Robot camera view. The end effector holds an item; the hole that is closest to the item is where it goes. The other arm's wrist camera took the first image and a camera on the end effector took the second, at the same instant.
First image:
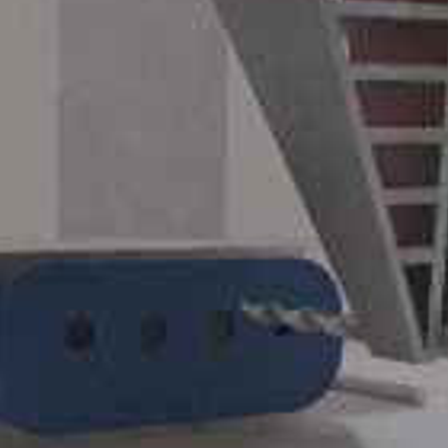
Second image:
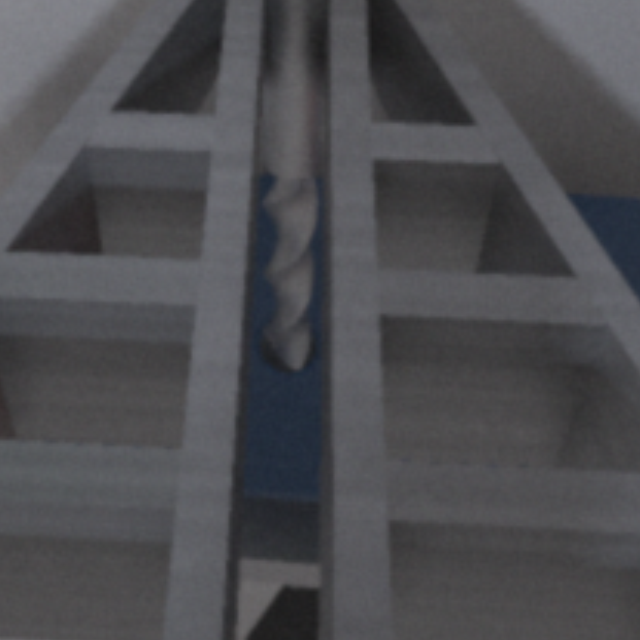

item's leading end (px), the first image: x=245, y=308
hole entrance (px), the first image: x=222, y=326
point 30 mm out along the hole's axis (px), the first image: x=318, y=344
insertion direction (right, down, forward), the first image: [-0.49, 0.00, 0.87]
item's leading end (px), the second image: x=286, y=348
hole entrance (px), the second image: x=288, y=340
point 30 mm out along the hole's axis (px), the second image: x=288, y=177
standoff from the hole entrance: 0.81 cm
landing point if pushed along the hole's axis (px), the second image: x=286, y=386
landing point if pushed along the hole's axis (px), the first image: x=222, y=304
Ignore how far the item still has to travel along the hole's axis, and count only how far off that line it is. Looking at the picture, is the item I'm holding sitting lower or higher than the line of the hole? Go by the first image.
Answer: higher
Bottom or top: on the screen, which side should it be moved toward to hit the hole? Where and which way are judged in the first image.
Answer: bottom
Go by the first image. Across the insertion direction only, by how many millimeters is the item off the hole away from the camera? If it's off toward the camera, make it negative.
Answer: -0.9 mm
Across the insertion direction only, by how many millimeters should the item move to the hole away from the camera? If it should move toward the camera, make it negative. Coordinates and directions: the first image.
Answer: +0.9 mm
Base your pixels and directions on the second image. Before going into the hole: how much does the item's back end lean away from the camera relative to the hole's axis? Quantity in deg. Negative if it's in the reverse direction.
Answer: 0
